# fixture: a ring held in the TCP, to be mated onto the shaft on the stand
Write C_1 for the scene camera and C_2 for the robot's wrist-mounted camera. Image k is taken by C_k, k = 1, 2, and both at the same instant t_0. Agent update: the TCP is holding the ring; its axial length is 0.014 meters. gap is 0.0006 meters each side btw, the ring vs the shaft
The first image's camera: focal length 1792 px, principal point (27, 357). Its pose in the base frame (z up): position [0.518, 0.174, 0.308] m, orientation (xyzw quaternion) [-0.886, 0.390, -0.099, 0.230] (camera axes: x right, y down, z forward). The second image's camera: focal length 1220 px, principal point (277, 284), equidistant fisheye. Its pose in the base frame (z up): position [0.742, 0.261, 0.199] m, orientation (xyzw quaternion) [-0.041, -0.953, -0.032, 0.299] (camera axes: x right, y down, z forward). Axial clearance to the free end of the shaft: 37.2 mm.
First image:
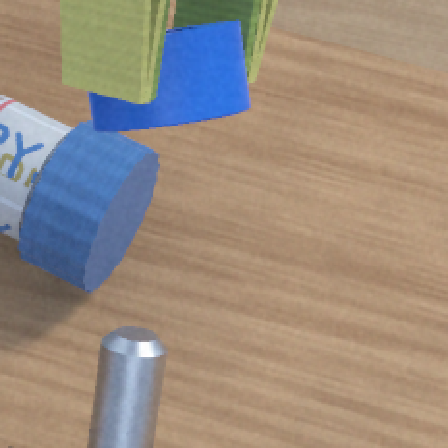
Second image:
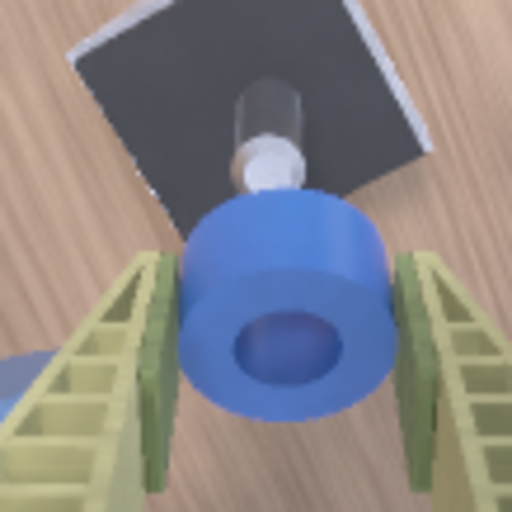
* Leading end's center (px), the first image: (171, 119)
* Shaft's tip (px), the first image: (136, 333)
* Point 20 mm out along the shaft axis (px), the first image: (152, 218)
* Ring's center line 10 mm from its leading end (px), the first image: (163, 56)
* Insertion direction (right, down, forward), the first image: [-0.11, 0.93, 0.35]
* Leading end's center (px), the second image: (284, 267)
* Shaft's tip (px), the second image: (268, 175)
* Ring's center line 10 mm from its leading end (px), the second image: (286, 326)
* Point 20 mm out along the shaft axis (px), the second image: (267, 228)
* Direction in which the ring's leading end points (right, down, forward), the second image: [-0.03, -0.68, 0.73]
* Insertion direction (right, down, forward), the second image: [0.00, -0.43, 0.90]
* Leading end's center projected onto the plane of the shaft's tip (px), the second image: (282, 161)
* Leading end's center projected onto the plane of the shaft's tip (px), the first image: (139, 340)
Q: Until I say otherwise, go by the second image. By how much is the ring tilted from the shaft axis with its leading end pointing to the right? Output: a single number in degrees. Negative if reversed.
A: -2
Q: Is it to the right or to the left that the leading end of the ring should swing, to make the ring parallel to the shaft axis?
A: Right
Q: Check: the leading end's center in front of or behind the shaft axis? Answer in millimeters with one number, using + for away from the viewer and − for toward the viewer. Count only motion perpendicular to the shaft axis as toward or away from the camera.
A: -2.2
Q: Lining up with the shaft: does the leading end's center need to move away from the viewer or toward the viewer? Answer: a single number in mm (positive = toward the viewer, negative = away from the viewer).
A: -2.2
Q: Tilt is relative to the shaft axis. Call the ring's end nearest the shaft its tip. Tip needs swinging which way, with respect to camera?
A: Away from the camera.
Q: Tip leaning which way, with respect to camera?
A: Toward the camera.
